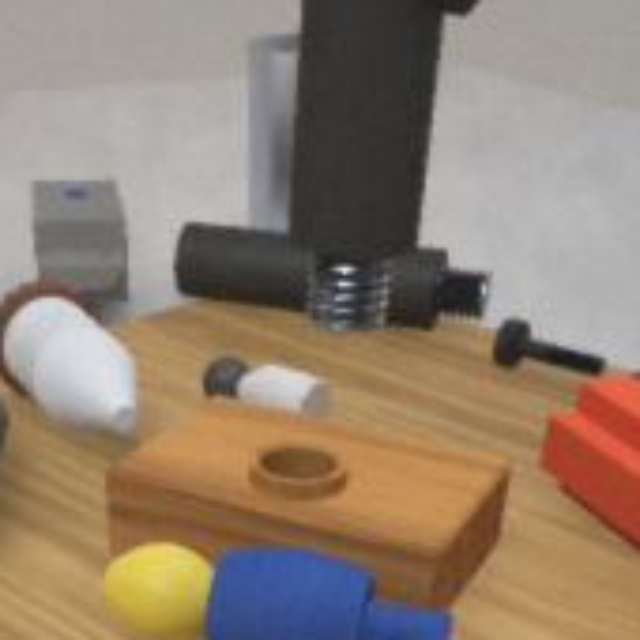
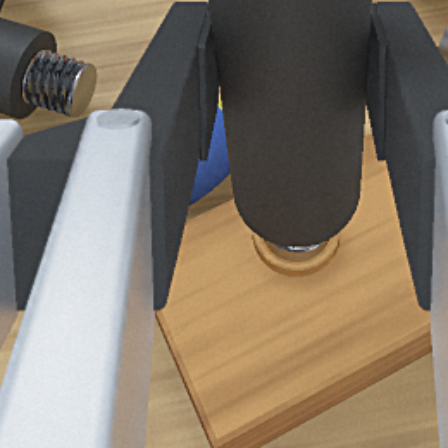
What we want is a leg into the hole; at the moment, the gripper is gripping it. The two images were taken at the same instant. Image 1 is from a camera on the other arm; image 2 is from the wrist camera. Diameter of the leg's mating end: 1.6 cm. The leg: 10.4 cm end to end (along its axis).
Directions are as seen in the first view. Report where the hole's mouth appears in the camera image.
(299, 460)
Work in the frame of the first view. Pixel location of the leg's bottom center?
(345, 321)
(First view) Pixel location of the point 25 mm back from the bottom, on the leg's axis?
(357, 187)
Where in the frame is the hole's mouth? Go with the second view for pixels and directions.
(296, 226)
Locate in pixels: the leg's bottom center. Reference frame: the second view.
(297, 218)
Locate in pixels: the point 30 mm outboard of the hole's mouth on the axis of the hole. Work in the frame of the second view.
(296, 169)
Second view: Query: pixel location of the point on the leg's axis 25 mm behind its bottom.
(296, 164)
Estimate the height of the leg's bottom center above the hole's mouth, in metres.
0.027
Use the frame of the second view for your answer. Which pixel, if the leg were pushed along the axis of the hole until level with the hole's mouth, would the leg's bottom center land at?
(298, 267)
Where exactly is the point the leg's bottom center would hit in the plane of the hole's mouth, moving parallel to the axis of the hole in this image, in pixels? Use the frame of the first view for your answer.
(334, 449)
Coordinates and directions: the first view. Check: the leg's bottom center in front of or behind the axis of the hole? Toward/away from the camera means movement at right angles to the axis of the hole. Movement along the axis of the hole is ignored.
behind
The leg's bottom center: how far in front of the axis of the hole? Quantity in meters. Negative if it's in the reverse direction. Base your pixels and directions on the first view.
-0.007
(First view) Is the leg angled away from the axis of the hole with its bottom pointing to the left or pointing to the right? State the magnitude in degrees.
0°
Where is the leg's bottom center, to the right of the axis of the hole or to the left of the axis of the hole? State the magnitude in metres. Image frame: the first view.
0.007 m right
